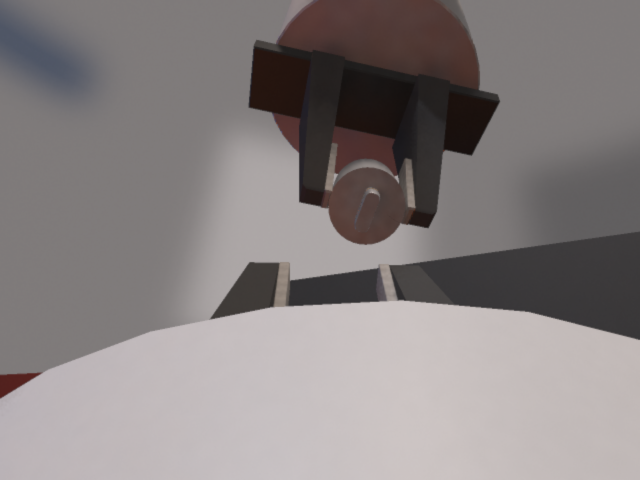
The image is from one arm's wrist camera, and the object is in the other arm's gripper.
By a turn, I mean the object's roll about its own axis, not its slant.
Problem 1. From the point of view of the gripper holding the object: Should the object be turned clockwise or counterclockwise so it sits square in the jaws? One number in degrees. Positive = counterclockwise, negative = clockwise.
-7
